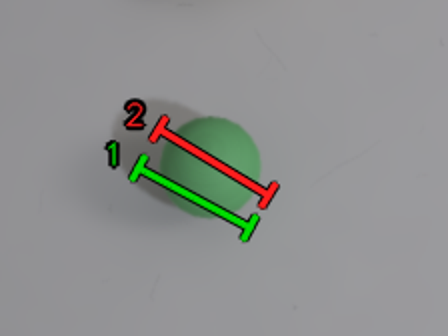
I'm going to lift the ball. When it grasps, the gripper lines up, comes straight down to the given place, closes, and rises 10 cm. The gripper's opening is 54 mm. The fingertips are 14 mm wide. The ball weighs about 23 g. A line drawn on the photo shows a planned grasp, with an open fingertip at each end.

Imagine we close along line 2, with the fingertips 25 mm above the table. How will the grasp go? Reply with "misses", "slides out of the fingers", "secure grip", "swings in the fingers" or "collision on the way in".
secure grip
